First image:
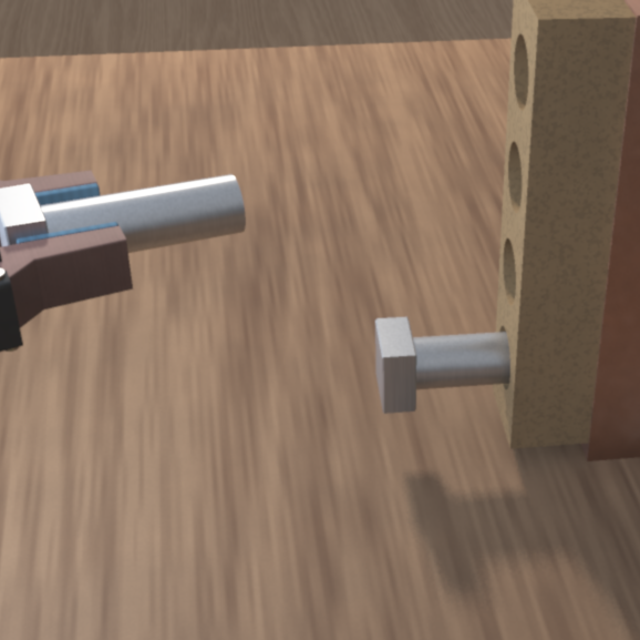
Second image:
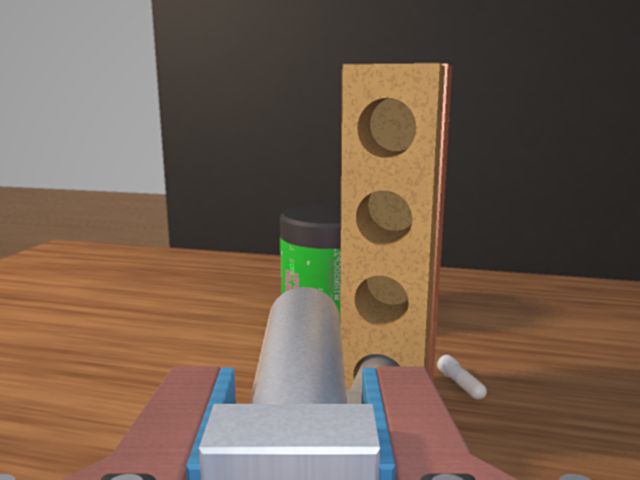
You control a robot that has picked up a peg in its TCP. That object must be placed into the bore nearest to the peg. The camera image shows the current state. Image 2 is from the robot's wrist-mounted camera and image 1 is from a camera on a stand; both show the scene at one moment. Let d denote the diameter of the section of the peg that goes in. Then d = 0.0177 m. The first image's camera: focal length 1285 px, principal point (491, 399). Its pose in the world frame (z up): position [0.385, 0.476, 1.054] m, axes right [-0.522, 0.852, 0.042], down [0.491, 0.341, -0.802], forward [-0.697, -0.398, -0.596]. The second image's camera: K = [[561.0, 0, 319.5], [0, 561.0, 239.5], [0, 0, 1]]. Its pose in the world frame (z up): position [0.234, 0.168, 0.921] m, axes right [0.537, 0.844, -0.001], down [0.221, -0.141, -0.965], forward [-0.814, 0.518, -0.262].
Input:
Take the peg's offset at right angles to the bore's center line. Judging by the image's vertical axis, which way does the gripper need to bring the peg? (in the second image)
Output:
Up
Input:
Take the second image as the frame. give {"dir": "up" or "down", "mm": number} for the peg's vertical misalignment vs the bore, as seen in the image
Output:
{"dir": "down", "mm": 7.4}
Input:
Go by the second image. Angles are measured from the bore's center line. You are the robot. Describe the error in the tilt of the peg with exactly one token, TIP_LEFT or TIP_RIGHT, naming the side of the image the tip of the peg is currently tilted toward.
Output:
TIP_LEFT
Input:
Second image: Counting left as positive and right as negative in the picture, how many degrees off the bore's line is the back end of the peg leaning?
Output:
-16°
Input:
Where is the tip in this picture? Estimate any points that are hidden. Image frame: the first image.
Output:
(236, 203)
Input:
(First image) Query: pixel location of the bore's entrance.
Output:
(514, 177)
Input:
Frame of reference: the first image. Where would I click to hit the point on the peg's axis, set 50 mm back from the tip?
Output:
(68, 232)
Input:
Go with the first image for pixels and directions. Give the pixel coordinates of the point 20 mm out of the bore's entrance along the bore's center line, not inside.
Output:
(450, 179)
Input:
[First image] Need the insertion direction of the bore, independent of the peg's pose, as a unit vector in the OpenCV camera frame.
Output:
[0.98, -0.07, 0.16]
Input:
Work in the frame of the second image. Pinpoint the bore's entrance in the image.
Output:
(383, 218)
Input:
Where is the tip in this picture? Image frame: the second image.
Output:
(304, 320)
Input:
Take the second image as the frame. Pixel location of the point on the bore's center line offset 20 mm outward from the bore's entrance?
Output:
(373, 230)
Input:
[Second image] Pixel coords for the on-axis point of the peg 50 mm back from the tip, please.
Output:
(296, 442)
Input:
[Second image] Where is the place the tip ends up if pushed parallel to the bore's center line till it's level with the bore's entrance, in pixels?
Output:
(370, 236)
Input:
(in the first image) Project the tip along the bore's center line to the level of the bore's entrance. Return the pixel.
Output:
(510, 191)
